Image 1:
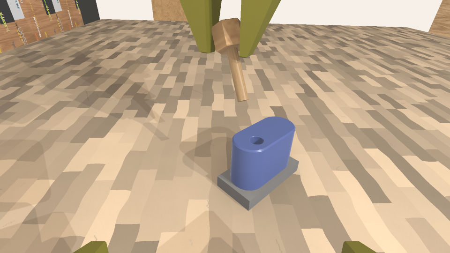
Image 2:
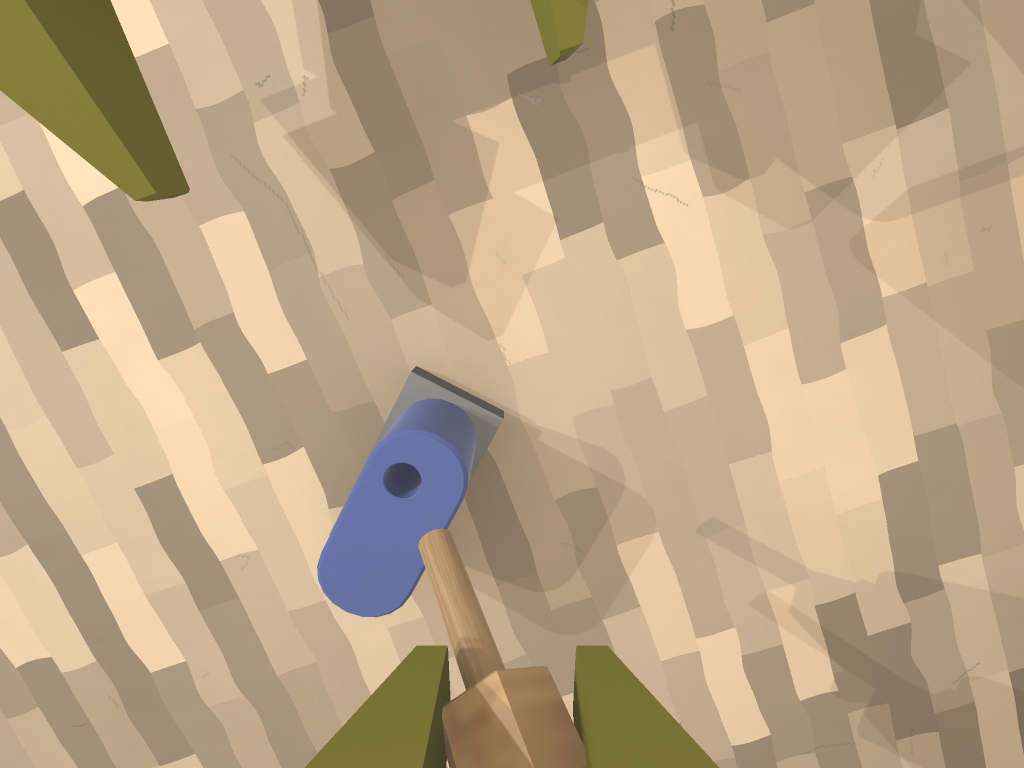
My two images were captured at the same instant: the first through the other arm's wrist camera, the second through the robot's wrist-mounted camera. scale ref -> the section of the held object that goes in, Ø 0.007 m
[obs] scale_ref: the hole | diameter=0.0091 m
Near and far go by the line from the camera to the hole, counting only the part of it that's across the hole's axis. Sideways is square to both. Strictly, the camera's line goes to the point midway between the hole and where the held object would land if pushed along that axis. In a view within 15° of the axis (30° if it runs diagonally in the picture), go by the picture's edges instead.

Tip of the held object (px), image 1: (243, 100)
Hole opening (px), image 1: (256, 140)
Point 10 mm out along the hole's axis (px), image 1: (258, 127)
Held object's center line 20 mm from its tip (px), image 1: (236, 68)
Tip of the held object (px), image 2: (435, 541)
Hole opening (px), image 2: (402, 481)
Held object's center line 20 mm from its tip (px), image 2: (468, 630)
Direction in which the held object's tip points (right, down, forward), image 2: [-0.38, -0.56, 0.74]
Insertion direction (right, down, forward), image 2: [0.00, -0.20, 0.98]
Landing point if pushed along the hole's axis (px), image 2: (449, 491)
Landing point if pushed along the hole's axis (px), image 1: (240, 134)
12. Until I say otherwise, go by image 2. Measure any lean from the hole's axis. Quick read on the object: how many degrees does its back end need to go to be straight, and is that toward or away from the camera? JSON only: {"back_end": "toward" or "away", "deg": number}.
{"back_end": "toward", "deg": 15}
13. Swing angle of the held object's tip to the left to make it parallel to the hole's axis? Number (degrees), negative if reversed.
-30
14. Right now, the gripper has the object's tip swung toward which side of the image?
Left
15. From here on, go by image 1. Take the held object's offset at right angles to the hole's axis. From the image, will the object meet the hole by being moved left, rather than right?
No
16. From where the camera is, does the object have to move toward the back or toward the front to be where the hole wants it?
front
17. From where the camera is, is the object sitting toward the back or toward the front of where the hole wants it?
back
